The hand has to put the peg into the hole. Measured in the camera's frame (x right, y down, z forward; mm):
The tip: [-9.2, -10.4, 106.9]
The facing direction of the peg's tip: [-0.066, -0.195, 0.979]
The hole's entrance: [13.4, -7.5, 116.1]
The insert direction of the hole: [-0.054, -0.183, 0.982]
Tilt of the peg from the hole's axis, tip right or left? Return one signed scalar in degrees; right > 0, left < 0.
-1

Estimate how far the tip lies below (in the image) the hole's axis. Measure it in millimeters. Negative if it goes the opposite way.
-4.5

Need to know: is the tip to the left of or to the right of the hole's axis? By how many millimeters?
Left, 23.0 mm

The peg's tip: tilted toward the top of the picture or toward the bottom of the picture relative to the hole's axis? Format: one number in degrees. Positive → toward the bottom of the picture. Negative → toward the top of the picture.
-1
